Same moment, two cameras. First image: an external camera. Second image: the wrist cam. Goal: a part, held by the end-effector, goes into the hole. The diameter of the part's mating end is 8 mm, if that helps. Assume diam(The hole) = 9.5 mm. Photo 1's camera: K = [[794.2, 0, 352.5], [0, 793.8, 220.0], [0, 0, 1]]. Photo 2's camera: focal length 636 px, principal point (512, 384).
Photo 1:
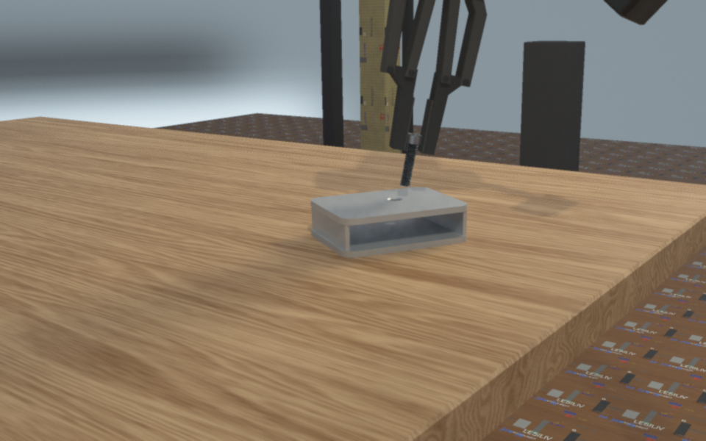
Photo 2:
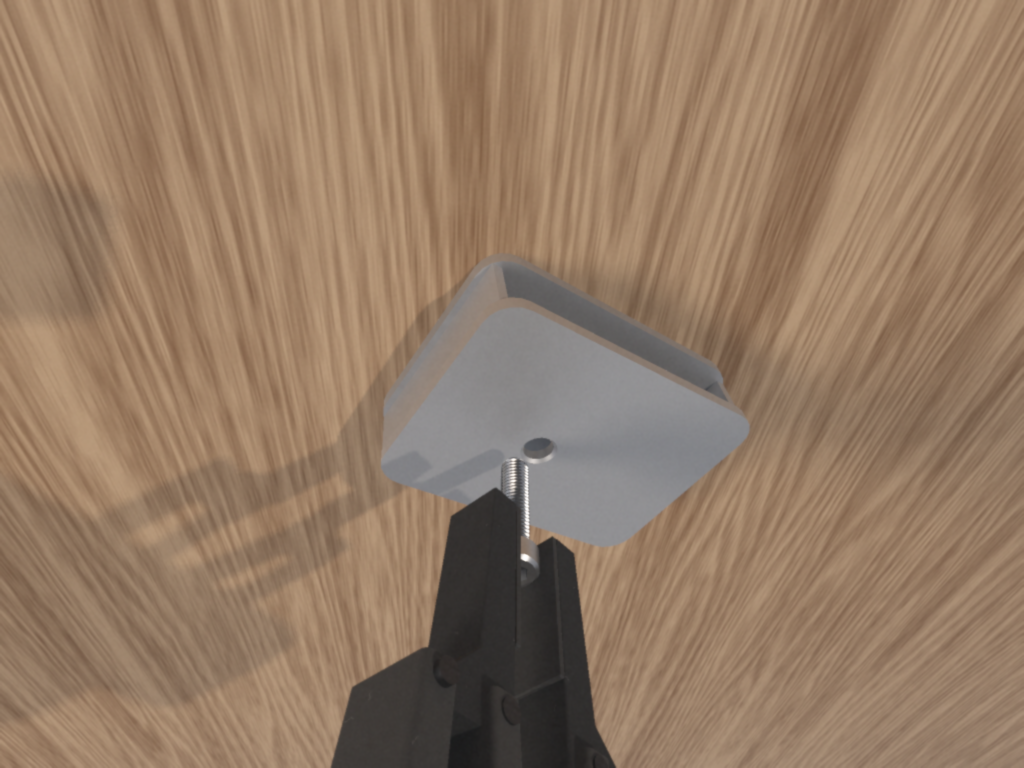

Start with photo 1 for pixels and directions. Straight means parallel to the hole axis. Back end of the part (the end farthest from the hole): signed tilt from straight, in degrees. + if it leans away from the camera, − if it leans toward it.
2°
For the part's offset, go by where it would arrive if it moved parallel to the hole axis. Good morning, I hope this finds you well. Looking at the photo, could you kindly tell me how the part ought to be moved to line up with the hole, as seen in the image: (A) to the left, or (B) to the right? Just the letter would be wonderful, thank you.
A
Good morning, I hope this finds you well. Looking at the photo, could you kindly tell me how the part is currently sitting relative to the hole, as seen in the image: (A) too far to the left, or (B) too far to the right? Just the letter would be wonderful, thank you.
B
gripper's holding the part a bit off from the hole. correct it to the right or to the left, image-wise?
to the left
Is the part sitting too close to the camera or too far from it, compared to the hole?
Too far
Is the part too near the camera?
No
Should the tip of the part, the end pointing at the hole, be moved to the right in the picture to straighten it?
Yes
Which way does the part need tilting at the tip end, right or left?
Right
